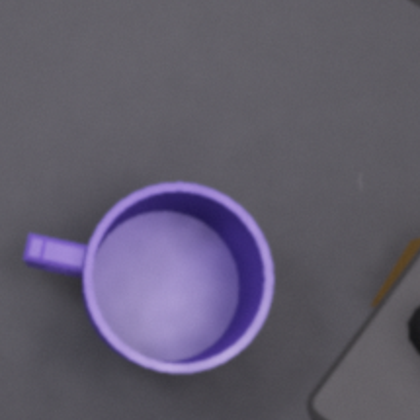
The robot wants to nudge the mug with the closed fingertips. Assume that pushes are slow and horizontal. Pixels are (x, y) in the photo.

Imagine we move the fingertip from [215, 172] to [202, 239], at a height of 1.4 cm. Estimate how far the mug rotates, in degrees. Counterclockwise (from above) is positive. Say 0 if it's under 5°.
-24
